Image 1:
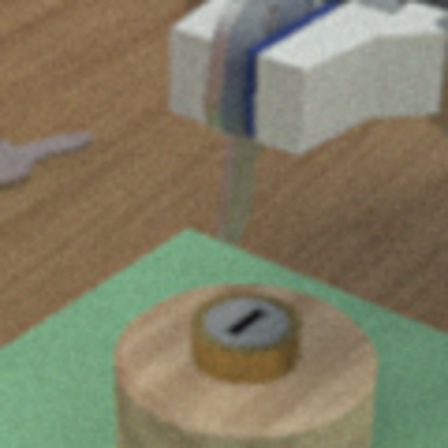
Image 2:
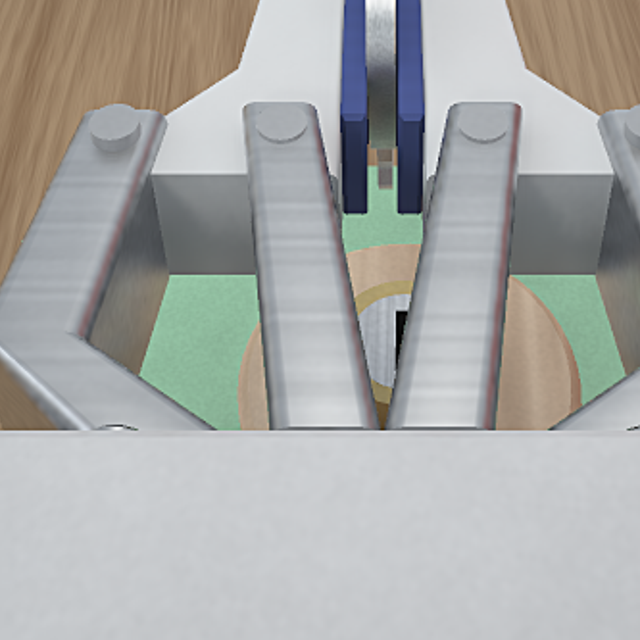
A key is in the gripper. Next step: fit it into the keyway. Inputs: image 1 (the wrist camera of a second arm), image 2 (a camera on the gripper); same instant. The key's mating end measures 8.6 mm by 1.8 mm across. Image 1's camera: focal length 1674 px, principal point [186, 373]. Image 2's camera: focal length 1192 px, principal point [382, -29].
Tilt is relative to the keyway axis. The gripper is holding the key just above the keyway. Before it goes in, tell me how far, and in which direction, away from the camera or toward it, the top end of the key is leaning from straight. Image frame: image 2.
10 degrees, toward the camera
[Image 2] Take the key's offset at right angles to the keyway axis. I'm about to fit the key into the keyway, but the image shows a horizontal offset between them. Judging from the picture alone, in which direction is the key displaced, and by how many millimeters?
Left, 3 mm.
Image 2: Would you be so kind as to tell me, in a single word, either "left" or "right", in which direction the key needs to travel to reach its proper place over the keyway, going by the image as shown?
right
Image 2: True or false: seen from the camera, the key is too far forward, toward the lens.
False
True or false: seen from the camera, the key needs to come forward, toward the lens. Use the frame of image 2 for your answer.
True
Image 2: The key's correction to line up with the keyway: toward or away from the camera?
Toward
